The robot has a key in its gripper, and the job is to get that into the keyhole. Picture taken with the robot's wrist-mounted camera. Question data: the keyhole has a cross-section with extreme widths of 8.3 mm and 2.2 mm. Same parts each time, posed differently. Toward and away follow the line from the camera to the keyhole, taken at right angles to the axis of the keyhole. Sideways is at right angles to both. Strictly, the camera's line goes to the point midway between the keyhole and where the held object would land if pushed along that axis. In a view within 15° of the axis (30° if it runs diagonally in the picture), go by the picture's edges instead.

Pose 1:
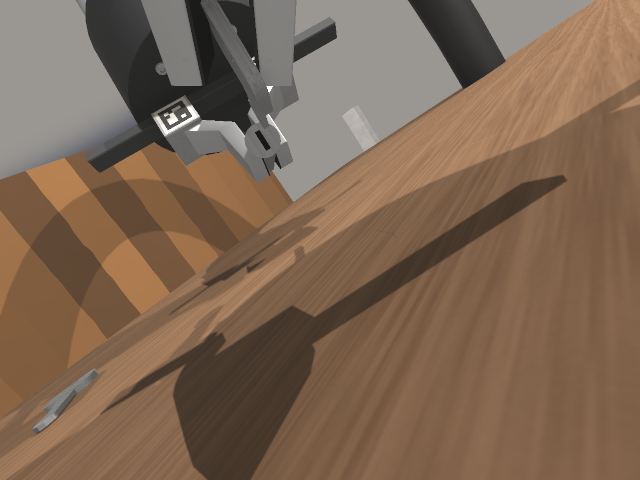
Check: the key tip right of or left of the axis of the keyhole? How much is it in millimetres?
0.4 mm left
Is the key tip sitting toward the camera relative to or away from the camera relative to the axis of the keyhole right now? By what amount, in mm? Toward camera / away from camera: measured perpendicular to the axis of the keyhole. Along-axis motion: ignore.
1.3 mm toward
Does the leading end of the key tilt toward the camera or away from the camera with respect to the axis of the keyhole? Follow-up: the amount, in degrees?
4 deg away
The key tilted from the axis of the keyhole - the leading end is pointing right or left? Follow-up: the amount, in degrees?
6 deg right

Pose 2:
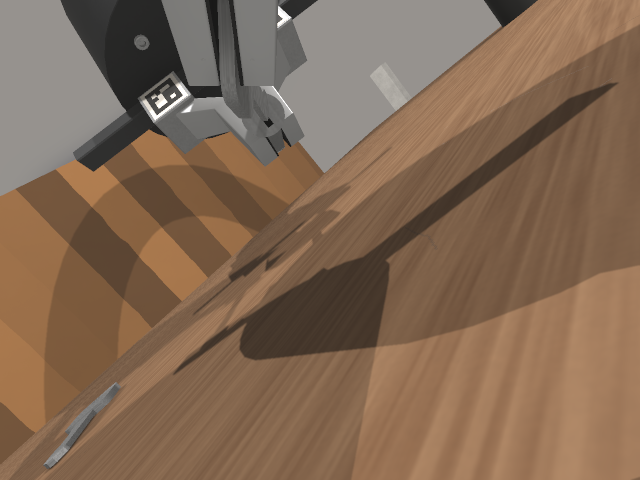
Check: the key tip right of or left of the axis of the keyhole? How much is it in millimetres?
1.4 mm right
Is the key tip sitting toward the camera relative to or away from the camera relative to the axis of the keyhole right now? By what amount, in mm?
1.2 mm away
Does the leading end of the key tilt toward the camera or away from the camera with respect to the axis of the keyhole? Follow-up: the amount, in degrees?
2 deg away
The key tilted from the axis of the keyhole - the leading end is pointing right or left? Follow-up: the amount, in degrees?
3 deg right

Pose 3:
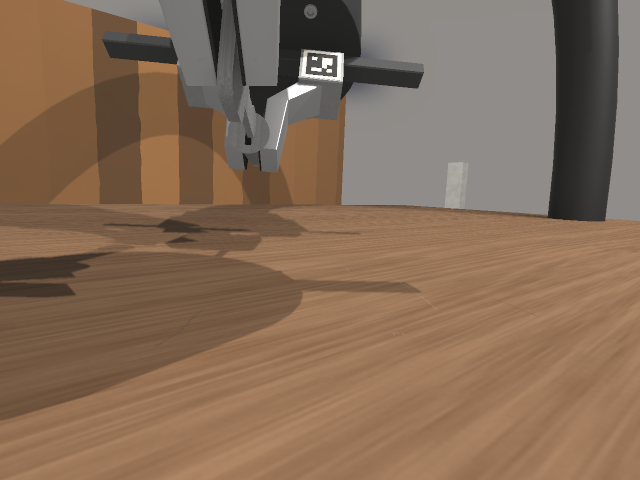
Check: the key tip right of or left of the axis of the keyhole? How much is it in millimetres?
2.0 mm right
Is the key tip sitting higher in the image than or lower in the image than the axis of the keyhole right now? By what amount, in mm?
0.0 mm
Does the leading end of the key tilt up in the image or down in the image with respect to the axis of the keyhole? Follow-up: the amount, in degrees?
4 deg down
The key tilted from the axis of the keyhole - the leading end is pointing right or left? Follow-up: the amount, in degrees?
2 deg left

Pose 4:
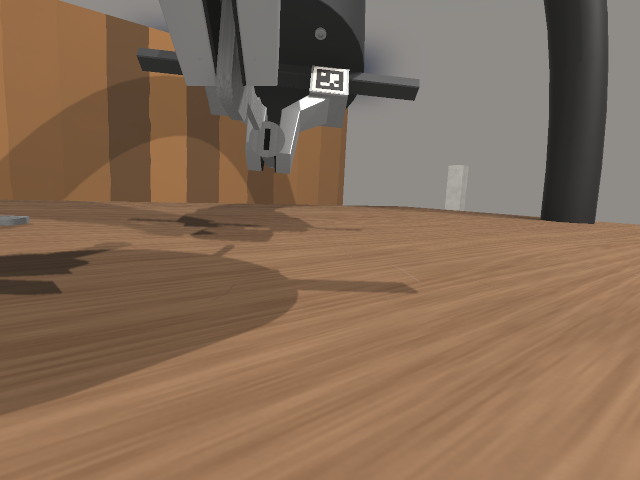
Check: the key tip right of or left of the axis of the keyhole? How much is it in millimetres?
0.1 mm right
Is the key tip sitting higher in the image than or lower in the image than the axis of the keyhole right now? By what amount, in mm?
0.2 mm lower
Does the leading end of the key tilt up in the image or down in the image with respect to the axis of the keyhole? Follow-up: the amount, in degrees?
0 deg
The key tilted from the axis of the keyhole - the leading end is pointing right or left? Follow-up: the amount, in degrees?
0 deg

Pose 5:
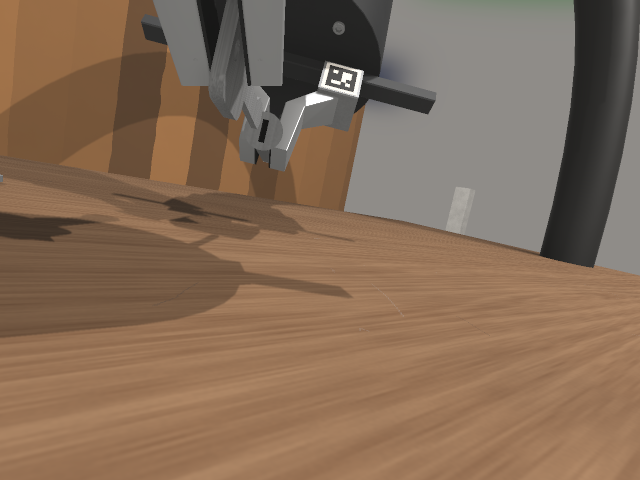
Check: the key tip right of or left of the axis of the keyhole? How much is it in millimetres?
0.2 mm left
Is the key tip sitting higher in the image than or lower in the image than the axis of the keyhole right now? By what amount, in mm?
0.0 mm
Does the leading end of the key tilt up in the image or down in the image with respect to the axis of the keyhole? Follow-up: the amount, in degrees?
0 deg
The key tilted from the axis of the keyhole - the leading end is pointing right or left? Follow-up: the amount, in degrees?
0 deg

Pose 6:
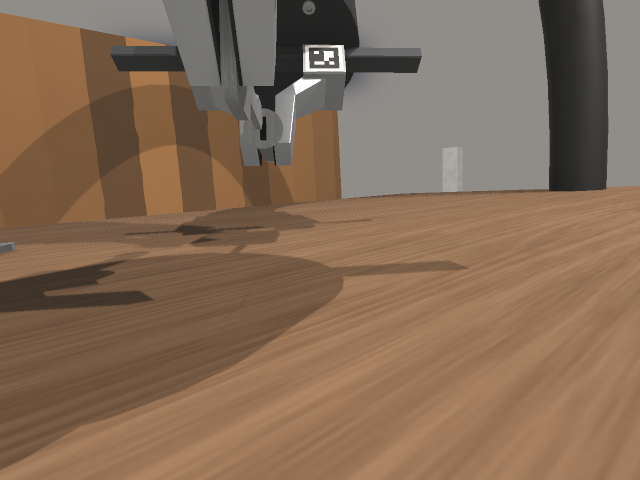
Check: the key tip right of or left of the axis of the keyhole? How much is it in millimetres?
0.0 mm
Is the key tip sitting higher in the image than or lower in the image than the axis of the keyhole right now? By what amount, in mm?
0.0 mm
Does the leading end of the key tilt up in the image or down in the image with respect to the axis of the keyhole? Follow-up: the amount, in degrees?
0 deg
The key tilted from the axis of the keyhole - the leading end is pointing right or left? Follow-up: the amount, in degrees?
0 deg

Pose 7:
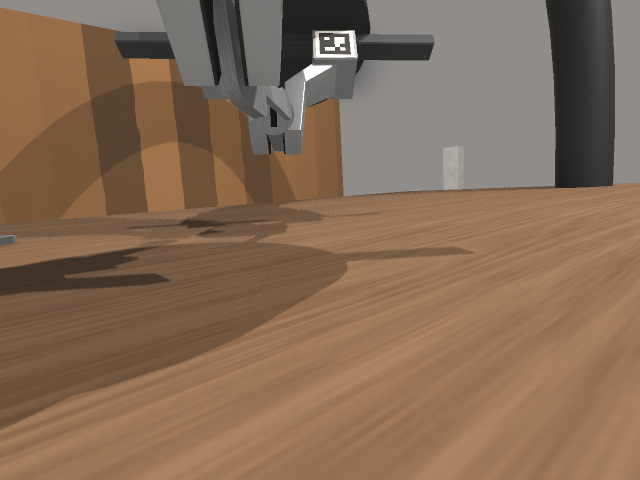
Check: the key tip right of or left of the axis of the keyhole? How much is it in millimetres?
5.3 mm right
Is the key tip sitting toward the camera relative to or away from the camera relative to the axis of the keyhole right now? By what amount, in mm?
1.6 mm toward
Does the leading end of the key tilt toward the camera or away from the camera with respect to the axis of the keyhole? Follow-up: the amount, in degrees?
2 deg away
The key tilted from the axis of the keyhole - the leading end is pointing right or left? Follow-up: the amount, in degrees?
11 deg right

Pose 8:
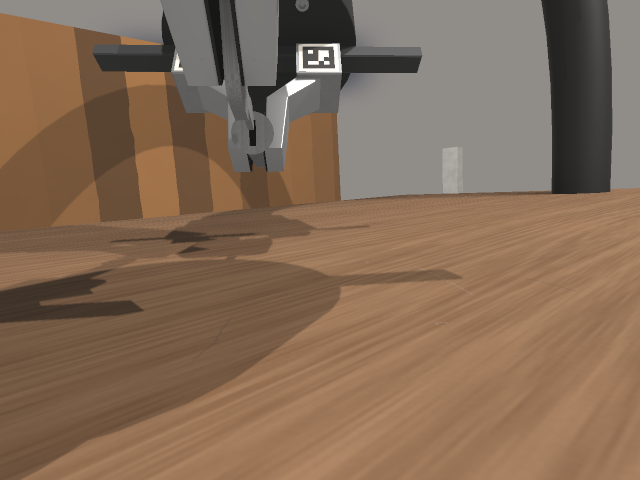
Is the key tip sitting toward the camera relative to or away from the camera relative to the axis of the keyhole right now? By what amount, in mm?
3.2 mm away
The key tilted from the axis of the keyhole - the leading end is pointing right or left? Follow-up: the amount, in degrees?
3 deg left
